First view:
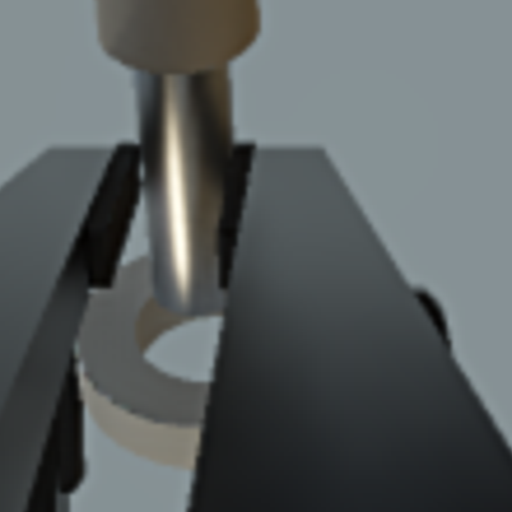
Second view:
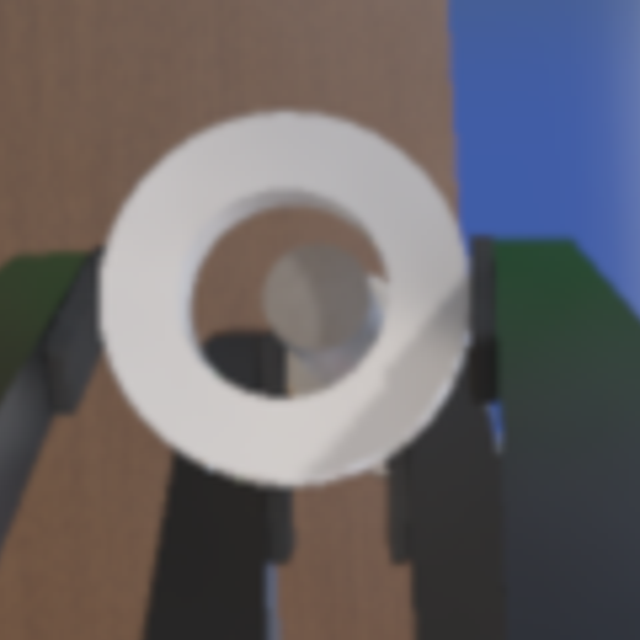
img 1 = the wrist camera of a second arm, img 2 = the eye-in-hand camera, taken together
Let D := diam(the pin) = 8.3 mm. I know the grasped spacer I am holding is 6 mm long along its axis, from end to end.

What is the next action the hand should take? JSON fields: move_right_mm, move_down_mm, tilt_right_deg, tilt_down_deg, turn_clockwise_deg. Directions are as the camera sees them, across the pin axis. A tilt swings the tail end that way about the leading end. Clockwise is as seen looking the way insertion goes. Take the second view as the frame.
{"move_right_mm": 1.6, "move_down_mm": -1.2, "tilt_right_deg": 0, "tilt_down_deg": 0, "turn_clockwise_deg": 0}
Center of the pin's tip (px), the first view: [197, 287]
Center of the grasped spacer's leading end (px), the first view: [216, 325]
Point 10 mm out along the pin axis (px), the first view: [204, 367]
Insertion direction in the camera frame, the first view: [0.00, -0.82, -0.57]
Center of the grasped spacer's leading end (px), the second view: [291, 305]
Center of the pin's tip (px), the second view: [317, 297]
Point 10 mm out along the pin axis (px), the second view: [303, 274]
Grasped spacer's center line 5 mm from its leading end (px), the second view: [283, 294]
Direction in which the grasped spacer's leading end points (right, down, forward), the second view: [0.01, 0.21, 0.98]
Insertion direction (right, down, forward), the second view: [0.01, 0.20, 0.98]
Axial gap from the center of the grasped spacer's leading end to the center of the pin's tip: 3.7 mm
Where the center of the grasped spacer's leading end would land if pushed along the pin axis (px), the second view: [296, 313]
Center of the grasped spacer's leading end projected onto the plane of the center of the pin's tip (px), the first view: [214, 295]
